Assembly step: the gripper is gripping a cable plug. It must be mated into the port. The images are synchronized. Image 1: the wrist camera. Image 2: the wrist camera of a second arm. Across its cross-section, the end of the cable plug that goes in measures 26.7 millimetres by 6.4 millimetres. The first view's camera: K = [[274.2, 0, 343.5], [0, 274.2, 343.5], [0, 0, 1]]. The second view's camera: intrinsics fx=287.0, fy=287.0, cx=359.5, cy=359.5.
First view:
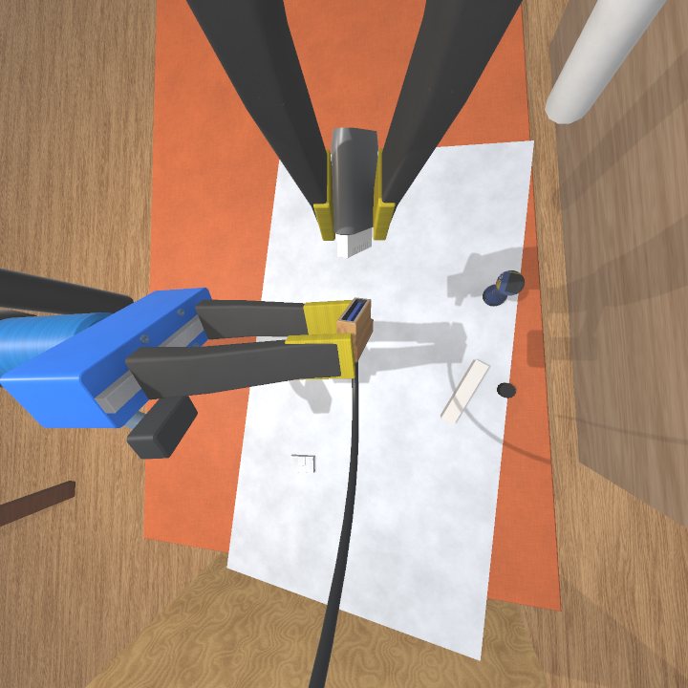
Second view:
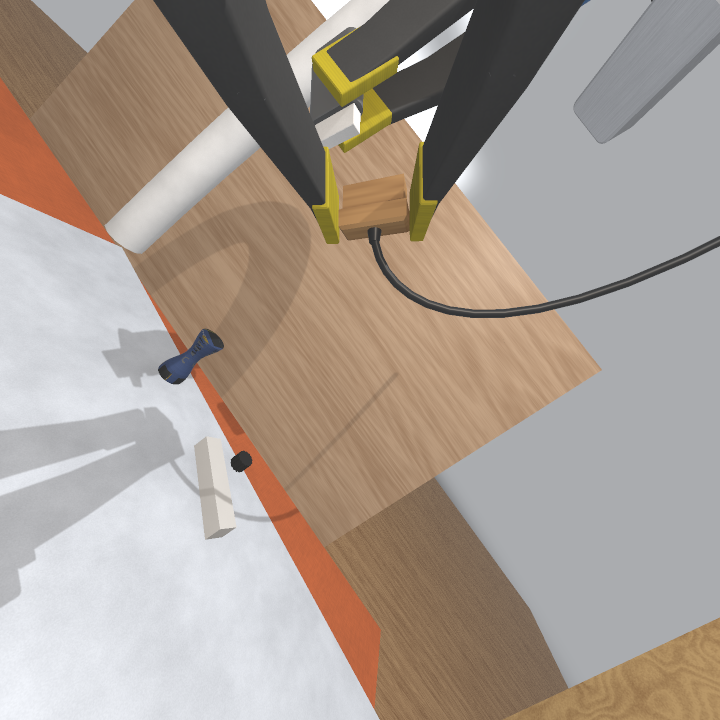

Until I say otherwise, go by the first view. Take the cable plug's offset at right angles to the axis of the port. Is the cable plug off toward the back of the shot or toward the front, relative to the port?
Toward the back

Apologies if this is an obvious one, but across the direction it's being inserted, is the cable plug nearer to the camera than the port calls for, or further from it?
further

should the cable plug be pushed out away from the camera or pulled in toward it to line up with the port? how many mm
pulled in toward the camera, 21.1 mm
